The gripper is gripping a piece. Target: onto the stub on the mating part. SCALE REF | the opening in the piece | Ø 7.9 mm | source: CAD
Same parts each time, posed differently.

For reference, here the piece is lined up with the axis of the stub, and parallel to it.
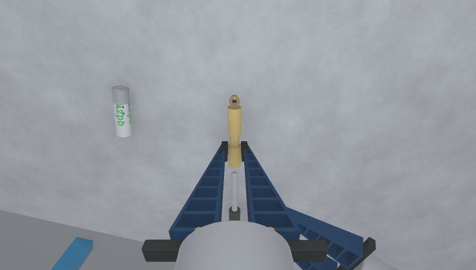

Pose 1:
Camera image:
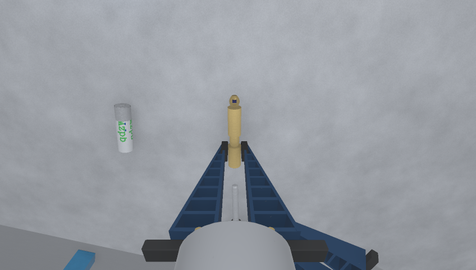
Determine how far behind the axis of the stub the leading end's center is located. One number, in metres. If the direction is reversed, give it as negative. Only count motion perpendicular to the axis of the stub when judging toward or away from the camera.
0.004
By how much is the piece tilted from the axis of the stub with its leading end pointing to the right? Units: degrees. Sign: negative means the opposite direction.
-1
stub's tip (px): (234, 185)
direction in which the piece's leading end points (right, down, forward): [0.01, 0.88, 0.47]

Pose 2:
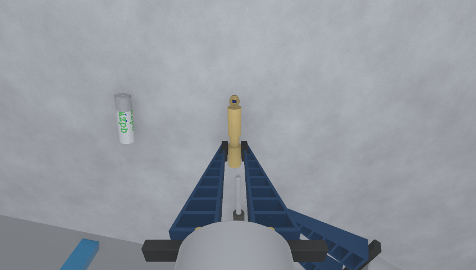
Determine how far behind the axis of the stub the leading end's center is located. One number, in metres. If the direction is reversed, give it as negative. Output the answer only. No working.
0.002
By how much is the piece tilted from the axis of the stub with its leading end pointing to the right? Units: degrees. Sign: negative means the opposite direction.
-1
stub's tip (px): (237, 176)
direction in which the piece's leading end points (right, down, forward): [0.01, 0.88, 0.47]

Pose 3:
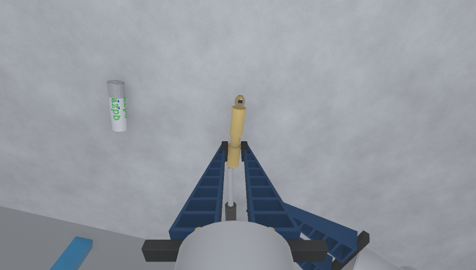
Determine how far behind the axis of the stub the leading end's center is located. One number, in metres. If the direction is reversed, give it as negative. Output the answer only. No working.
-0.004
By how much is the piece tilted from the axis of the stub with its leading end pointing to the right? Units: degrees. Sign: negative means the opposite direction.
-6
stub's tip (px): (230, 167)
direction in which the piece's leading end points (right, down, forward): [-0.10, 0.88, 0.47]

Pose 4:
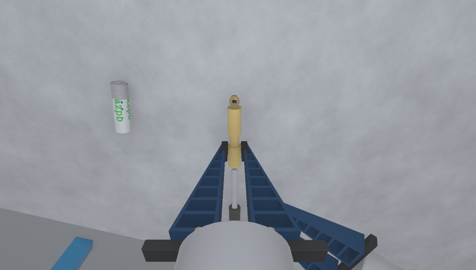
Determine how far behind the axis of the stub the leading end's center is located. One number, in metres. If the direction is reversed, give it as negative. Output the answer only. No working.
0.000
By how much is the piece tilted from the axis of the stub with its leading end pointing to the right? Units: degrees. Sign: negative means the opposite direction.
0
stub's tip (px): (234, 169)
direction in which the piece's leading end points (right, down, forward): [0.01, 0.88, 0.47]
